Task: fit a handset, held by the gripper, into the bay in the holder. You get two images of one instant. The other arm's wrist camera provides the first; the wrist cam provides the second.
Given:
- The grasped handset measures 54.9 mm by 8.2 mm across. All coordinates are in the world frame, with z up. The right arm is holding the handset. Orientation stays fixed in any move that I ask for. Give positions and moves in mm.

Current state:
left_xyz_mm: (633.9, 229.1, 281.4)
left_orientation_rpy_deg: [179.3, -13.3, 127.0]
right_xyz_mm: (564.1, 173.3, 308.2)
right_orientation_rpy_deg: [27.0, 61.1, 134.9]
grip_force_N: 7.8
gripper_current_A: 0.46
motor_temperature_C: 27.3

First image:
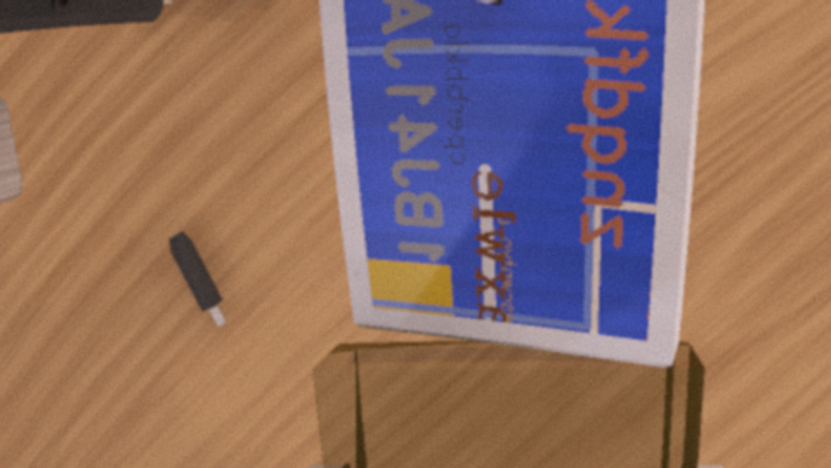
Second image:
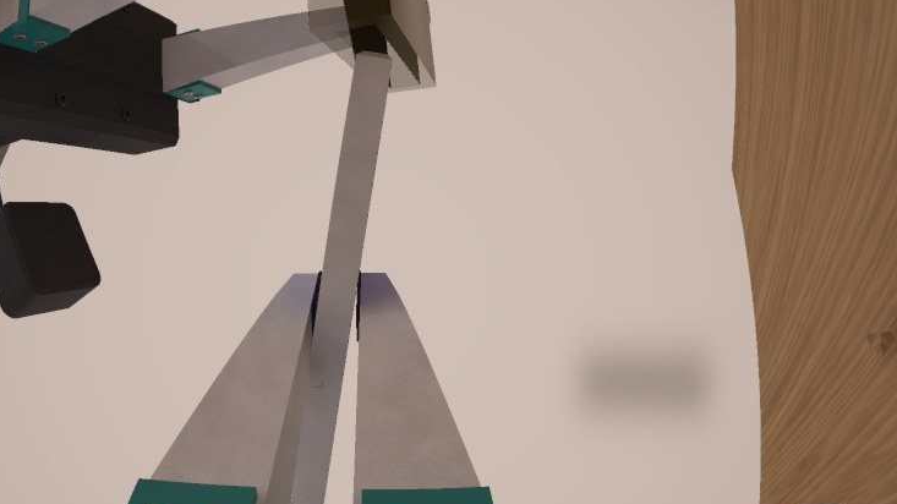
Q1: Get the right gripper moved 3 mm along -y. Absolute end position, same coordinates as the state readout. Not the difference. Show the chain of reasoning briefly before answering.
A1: Now at (564.1, 173.3, 308.2)
Move by (0.0, -3.0, 0.0)
x: 564.1 + 0.0 = 564.1
y: 173.3 - 3.0 = 170.3
z: 308.2 + 0.0 = 308.2
So: (564.1, 170.3, 308.2)
